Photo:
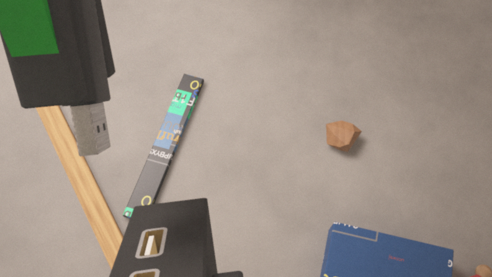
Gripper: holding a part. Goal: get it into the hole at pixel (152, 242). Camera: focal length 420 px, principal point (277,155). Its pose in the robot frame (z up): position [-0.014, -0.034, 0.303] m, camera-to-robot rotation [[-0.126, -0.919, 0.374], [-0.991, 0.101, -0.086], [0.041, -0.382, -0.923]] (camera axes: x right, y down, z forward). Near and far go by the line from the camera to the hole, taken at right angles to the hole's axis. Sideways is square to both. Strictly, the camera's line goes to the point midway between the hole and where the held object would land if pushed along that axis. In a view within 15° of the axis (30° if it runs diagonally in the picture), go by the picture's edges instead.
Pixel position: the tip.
(95,151)

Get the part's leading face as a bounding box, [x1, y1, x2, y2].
[78, 146, 111, 156]

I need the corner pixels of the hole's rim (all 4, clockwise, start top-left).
(145,231), (164,229), (159,253), (139,256)

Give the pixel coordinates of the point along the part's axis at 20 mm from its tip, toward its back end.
(81,70)

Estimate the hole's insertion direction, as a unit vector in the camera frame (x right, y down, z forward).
[0.06, 0.93, 0.36]

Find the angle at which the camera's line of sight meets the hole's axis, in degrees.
60°

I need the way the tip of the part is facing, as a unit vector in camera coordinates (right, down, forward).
[0.09, 0.98, 0.18]

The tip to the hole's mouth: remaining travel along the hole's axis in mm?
27.9 mm

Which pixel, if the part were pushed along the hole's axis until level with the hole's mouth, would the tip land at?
(118,246)

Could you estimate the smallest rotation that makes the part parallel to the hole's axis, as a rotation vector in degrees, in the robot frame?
[0, -11, 0]

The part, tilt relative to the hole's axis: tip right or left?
left

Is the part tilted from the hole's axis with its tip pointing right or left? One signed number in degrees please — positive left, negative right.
3

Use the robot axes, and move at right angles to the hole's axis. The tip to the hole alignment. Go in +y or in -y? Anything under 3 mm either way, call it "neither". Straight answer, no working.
-y

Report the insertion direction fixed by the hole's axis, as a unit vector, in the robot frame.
[-0.73, 0.00, -0.69]

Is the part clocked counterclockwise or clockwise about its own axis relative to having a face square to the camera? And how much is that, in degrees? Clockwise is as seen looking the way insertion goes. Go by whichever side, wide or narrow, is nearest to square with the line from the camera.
clockwise, 17°

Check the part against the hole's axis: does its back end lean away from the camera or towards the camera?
away

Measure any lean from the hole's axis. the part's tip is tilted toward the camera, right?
yes

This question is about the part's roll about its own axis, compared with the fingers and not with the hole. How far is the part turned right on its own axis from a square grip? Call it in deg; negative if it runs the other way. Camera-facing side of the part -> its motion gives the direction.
0

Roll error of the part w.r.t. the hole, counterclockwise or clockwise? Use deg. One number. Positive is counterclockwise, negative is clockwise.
0
